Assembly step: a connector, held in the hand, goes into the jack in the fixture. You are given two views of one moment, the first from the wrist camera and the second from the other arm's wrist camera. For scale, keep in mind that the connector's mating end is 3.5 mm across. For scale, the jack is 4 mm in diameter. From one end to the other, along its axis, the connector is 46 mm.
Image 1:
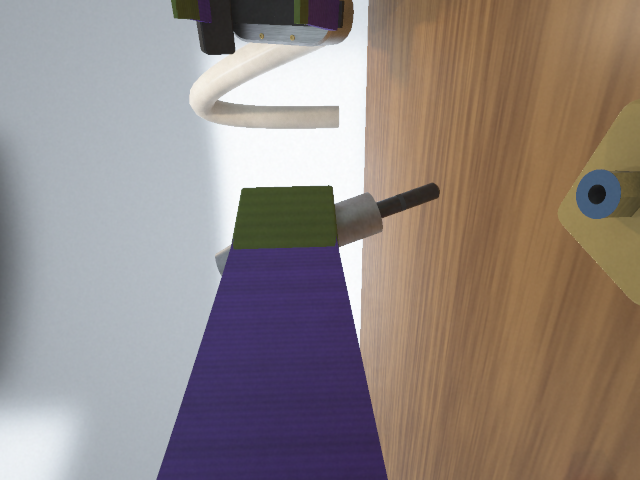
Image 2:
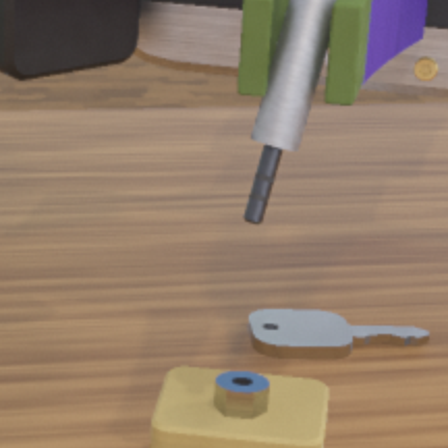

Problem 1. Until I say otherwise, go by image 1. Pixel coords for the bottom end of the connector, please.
[436, 189]

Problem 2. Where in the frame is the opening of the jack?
[596, 194]

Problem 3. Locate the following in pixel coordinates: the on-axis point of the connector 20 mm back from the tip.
[346, 222]

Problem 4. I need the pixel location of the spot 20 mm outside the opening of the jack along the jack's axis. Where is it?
[499, 198]

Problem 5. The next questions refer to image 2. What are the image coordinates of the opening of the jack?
[242, 381]

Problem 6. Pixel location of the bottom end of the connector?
[251, 222]

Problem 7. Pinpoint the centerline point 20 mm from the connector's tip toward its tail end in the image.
[283, 111]

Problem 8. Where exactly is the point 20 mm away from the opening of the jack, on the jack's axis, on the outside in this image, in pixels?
[250, 279]

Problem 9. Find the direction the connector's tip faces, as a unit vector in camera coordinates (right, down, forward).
[-0.26, 0.95, 0.20]

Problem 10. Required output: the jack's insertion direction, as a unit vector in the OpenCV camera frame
[-0.04, 0.92, 0.40]

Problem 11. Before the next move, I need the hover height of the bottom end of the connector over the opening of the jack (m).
0.0317

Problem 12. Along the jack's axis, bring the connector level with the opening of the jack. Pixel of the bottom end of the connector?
[238, 388]

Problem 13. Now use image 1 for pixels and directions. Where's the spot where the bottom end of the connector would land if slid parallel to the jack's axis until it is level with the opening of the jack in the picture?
[587, 183]

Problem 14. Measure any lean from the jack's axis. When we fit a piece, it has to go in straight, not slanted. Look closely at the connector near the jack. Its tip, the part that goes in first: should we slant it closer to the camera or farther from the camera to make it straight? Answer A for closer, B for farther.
A

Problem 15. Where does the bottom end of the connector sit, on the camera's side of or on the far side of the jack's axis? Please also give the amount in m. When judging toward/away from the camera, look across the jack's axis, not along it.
0.0023 m to the far side

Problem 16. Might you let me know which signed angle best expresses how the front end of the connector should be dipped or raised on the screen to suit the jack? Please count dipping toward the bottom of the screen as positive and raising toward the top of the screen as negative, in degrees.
+17°

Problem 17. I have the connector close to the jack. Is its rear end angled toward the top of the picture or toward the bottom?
Bottom

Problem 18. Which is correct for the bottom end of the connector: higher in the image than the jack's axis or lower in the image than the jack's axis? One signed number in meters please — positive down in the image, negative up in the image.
-0.0023

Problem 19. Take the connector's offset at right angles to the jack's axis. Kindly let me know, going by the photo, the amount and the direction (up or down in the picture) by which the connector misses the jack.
Up, 2.3 mm
